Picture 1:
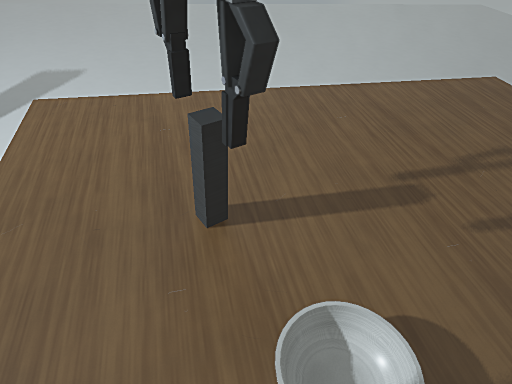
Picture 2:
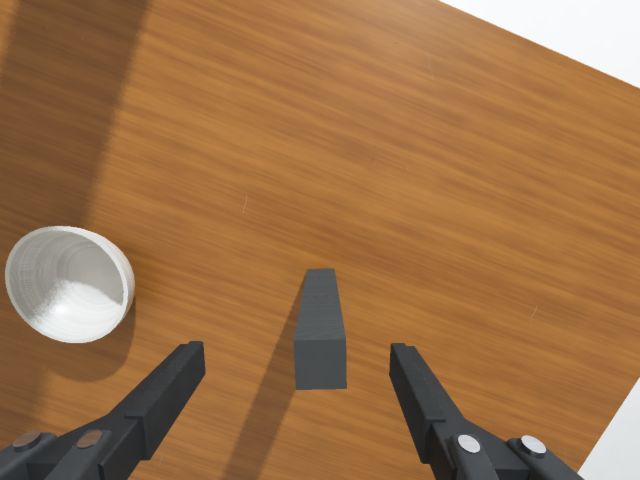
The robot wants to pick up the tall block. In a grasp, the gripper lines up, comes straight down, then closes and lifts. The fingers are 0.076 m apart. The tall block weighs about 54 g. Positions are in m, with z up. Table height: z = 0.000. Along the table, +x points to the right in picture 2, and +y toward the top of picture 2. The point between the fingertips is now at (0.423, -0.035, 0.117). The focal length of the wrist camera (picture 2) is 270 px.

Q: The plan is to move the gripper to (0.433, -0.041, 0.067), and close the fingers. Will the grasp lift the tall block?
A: Yes
